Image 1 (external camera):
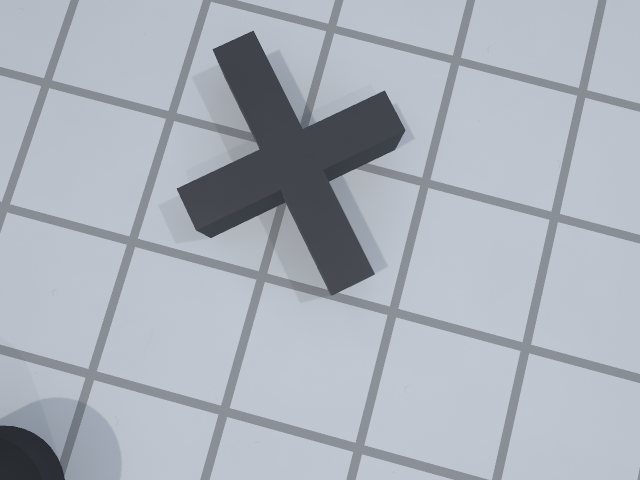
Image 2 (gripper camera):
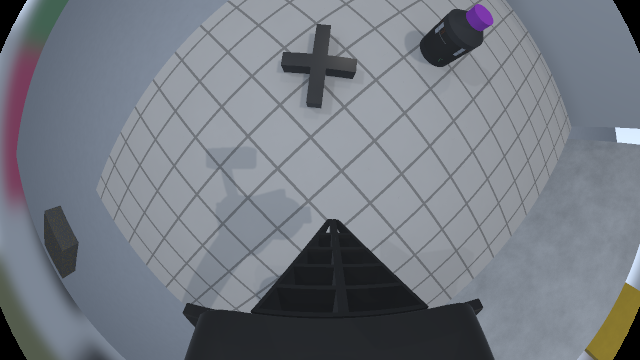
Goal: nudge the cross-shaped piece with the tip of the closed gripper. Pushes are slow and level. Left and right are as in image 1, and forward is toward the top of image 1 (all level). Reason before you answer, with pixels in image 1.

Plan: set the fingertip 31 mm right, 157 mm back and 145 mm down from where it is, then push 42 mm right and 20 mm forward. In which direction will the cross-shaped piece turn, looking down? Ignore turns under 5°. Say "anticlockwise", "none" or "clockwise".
Center of mass: (293, 167)
Path: (159, 242) to (257, 196)
Looking along the push, its line passes 3 mm right of the center of mass.
That leaves almost no lever to turn it.
Answer: none
